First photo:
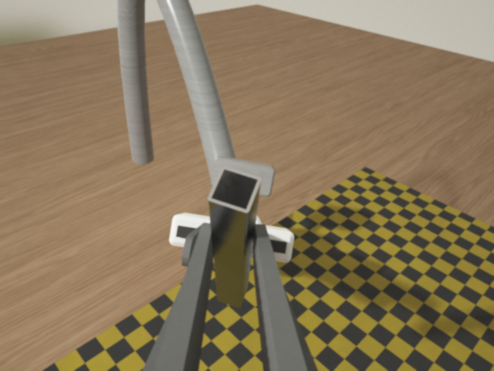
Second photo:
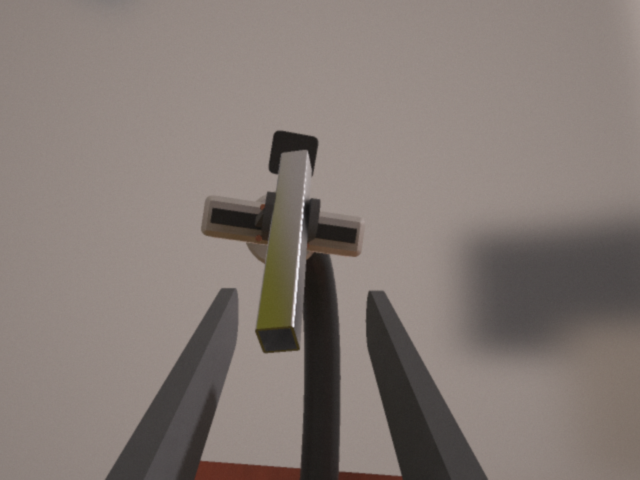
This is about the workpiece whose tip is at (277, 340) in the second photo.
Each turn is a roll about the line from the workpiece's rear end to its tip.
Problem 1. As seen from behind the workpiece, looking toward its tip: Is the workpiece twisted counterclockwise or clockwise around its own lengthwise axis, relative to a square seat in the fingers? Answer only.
Clockwise
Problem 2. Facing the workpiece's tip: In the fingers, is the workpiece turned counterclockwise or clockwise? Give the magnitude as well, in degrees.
Counterclockwise, 19°
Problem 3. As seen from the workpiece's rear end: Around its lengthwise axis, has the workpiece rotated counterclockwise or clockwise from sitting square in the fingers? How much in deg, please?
Clockwise, 19°
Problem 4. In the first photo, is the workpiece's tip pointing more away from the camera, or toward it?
Away
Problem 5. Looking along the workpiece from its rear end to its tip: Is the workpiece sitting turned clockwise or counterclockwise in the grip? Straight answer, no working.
Clockwise
